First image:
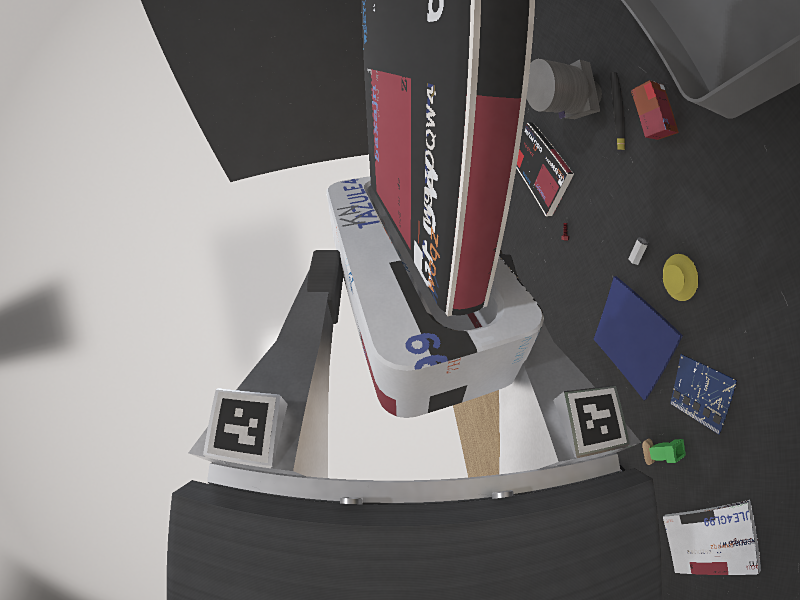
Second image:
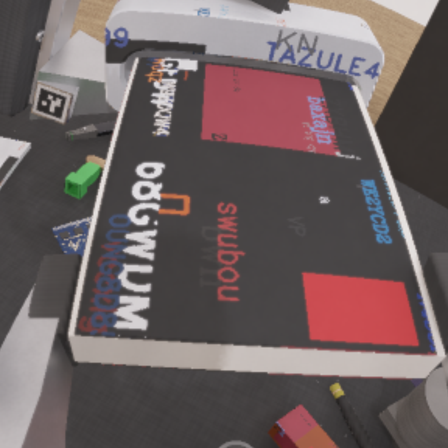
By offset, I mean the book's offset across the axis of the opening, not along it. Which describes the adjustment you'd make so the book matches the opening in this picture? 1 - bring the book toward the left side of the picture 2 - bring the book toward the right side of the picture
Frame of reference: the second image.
1

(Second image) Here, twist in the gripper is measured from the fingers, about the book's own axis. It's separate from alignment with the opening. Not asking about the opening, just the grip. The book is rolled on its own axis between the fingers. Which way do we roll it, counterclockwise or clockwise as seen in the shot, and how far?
Counterclockwise, 7°

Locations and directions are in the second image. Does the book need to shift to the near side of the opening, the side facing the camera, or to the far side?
far

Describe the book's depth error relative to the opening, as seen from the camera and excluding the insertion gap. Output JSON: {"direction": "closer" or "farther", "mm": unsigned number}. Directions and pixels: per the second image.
{"direction": "closer", "mm": 1}
